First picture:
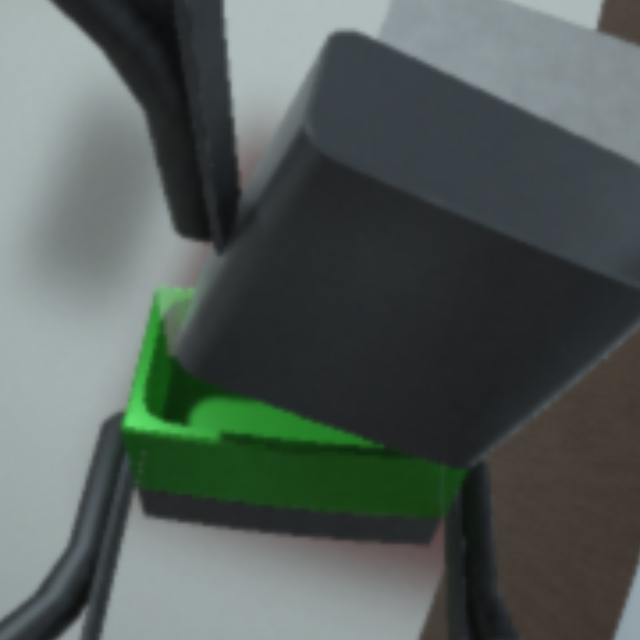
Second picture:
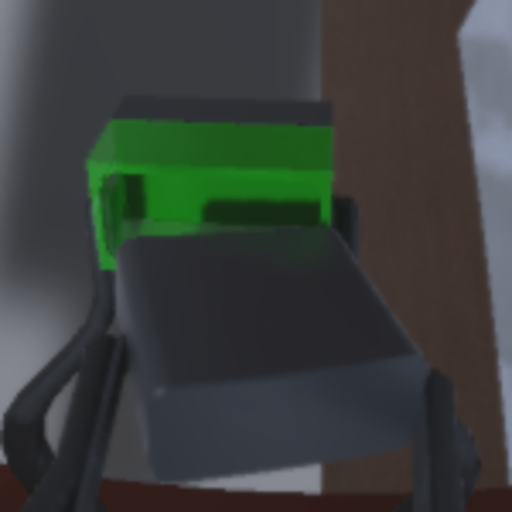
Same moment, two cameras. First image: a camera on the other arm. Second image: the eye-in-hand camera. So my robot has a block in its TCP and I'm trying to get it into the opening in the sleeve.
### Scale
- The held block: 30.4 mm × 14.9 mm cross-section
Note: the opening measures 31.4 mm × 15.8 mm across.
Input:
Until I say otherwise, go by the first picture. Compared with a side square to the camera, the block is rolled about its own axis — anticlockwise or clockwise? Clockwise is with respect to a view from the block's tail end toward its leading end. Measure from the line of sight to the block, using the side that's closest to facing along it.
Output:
Anticlockwise
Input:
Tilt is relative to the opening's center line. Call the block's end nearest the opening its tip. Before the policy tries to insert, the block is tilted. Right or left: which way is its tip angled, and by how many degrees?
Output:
Left, 19.3 degrees
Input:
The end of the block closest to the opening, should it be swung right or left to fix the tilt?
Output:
It should be swung right.
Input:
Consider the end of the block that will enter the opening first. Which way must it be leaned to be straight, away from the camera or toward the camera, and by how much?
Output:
Away from the camera, 2.1°
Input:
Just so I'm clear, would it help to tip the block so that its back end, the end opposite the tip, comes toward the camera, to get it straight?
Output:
Yes
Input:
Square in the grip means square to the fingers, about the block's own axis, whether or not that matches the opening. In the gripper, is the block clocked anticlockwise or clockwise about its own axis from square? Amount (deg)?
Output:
0.5 degrees anticlockwise
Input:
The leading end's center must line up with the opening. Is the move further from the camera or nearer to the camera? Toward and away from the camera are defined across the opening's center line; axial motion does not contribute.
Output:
Further
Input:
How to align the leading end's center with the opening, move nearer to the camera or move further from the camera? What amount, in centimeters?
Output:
0.3 cm further
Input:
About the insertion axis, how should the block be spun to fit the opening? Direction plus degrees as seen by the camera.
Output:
CCW 5.6°
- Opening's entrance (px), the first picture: (302, 373)
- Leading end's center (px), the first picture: (340, 363)
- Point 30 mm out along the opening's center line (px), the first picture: (323, 170)
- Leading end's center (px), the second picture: (228, 277)
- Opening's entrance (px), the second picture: (209, 225)
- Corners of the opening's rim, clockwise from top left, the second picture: (96, 171), (321, 180), (320, 274), (107, 264)
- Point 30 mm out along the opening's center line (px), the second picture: (174, 367)
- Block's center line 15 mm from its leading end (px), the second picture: (257, 345)
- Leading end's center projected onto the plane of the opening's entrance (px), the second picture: (234, 246)
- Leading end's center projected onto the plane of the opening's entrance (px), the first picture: (333, 403)
